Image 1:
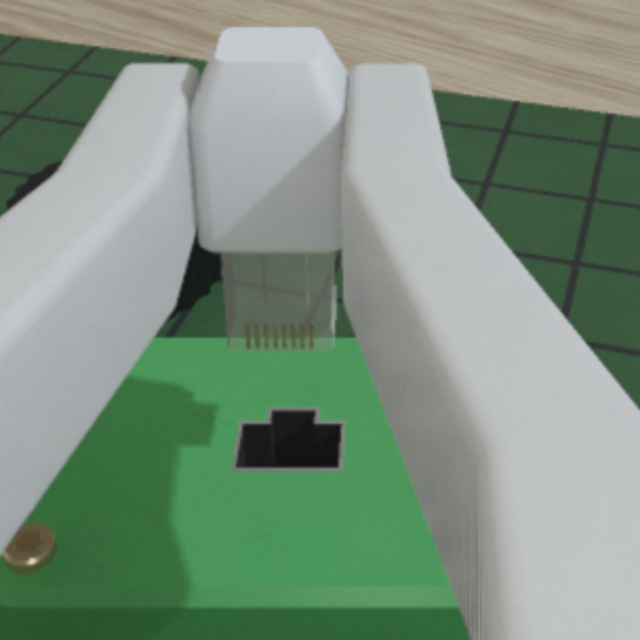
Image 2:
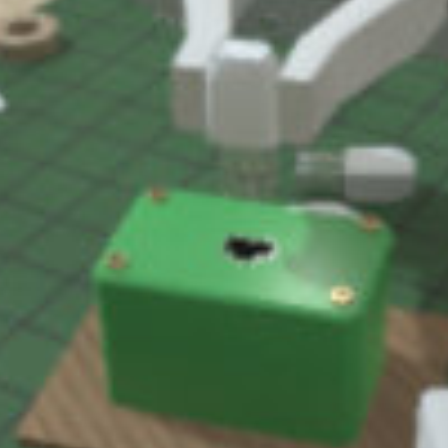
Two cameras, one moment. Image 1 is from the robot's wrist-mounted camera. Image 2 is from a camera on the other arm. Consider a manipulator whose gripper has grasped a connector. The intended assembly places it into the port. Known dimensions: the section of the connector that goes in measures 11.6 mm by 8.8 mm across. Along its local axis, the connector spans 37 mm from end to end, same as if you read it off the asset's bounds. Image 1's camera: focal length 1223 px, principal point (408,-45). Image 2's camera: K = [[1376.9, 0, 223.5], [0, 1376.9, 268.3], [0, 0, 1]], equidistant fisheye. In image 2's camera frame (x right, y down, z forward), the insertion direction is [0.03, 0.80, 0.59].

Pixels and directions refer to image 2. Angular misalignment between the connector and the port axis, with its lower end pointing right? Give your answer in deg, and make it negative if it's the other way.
0
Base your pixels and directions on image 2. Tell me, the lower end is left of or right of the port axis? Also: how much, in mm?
0.1 mm right
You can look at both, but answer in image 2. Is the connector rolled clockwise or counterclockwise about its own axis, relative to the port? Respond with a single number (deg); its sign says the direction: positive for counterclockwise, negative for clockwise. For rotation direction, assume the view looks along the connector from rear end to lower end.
0
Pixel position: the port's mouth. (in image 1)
(289,445)
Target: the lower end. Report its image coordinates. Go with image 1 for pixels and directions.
(283,332)
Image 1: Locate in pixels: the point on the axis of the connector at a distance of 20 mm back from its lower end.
(276,183)
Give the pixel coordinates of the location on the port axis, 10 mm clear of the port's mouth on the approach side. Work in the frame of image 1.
(286,379)
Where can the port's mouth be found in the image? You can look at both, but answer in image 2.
(248,247)
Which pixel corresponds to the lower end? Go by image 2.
(247,189)
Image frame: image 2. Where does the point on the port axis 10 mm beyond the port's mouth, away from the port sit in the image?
(248,213)
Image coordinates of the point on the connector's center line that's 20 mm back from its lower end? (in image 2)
(245,115)
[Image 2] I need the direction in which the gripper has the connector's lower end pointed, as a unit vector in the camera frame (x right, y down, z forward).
[0.03, 0.80, 0.59]
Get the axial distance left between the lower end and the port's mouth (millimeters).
16.8
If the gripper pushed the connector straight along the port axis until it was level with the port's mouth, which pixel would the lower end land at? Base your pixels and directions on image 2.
(249,247)
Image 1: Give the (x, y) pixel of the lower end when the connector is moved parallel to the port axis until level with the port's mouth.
(288,445)
